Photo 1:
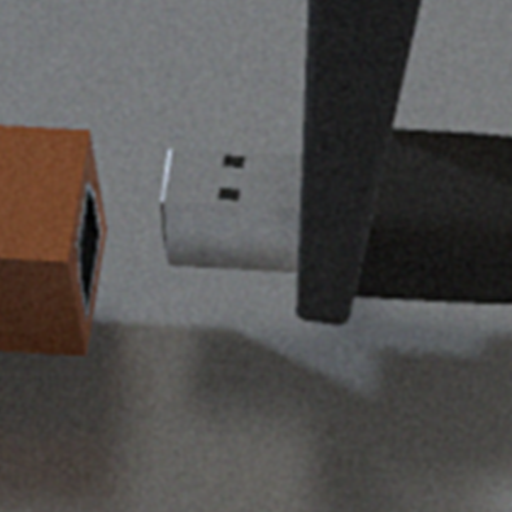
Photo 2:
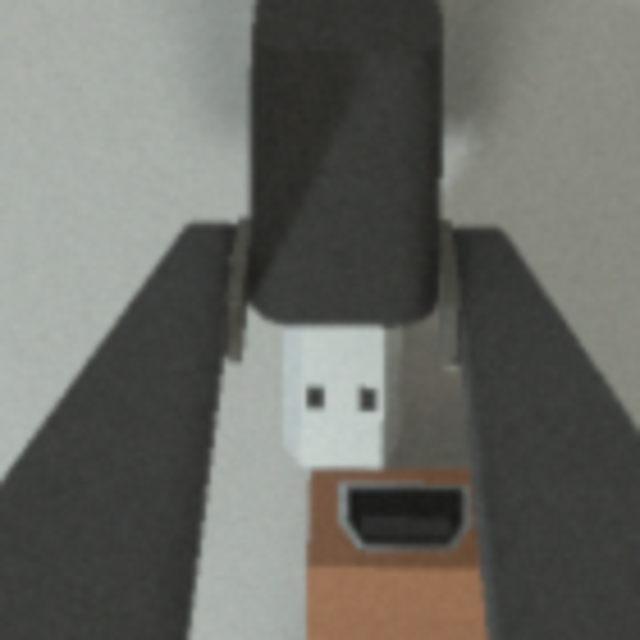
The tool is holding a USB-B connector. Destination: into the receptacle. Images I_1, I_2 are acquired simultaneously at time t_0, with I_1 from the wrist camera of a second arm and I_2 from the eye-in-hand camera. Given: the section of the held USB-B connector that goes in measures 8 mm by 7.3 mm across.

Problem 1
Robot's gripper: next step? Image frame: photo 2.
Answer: Shift the USB-B connector 4.6 mm to the right and 0.6 mm further from the camera. Then guide it straight in.
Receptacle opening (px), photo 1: (88,244)
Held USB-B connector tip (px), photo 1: (168,202)
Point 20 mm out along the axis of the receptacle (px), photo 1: (321,258)
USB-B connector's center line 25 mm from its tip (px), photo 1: (459,218)
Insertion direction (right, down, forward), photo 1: [-1.00, -0.07, 0.04]
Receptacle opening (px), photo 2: (405,516)
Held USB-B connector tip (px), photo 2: (341,442)
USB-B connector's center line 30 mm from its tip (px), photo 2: (347,45)
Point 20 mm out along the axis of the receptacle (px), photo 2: (412,267)
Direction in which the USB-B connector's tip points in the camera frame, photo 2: [-0.01, 0.89, 0.45]
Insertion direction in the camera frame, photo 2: [-0.01, 0.90, 0.44]
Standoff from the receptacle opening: 6.4 mm
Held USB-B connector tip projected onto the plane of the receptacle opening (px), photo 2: (340,519)
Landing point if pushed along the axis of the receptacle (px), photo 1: (94,197)
